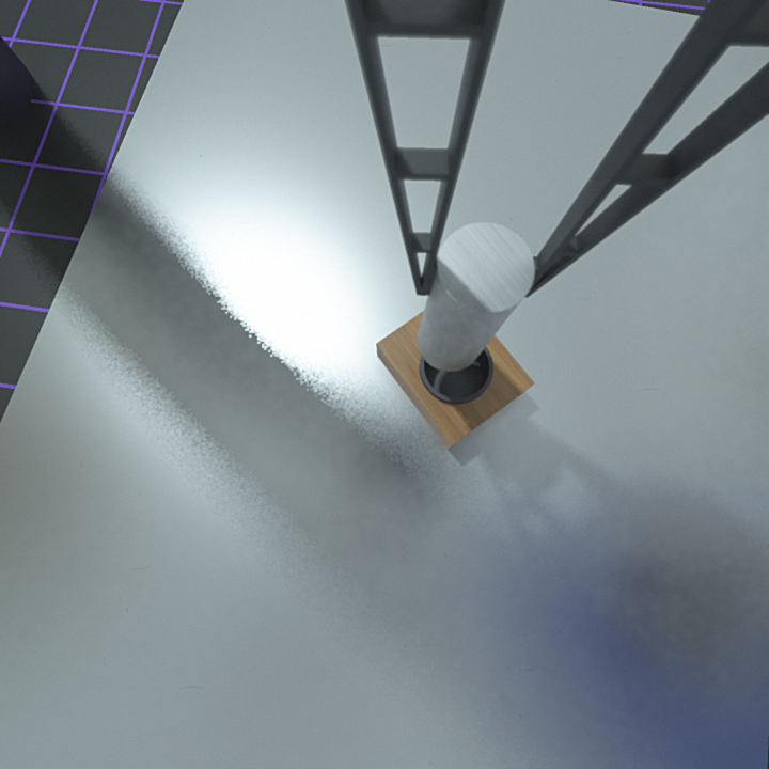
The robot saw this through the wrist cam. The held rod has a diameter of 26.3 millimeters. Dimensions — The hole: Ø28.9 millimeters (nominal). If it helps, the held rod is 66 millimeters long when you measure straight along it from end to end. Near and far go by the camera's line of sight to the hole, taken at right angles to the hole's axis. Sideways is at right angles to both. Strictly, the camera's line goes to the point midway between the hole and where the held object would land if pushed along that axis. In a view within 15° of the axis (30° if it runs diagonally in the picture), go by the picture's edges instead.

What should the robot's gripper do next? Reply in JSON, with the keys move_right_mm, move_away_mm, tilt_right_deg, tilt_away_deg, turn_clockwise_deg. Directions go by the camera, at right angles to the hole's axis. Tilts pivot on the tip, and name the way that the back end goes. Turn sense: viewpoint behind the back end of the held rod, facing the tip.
{"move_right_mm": 7.3, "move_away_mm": -3.7, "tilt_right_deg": -2, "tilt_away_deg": 1, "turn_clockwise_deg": 0}
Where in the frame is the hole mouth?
(456, 366)
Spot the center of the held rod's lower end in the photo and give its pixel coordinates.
(449, 340)
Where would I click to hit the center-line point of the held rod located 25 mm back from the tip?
(459, 319)
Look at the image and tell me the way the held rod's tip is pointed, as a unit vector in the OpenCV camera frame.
[-0.01, 0.21, 0.98]
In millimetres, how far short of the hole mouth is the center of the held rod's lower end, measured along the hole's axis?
16 mm
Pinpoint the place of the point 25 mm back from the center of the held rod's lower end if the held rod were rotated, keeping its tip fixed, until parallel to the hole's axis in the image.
(458, 317)
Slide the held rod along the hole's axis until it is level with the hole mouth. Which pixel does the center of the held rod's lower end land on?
(444, 352)
